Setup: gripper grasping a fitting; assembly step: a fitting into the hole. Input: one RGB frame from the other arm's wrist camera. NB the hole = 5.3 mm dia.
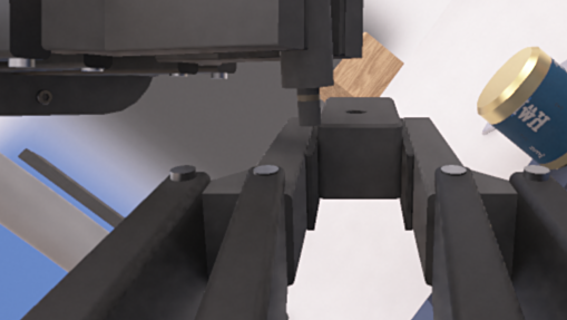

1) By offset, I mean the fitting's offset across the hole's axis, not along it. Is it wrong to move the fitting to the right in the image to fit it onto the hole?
No
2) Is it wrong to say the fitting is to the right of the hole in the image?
Yes
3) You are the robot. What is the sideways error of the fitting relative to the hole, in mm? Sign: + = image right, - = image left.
-11 mm
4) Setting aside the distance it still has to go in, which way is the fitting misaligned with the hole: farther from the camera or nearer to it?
Nearer
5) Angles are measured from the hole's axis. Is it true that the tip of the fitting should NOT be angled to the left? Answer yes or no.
no
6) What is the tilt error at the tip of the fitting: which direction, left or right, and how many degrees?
Right, 2.0°
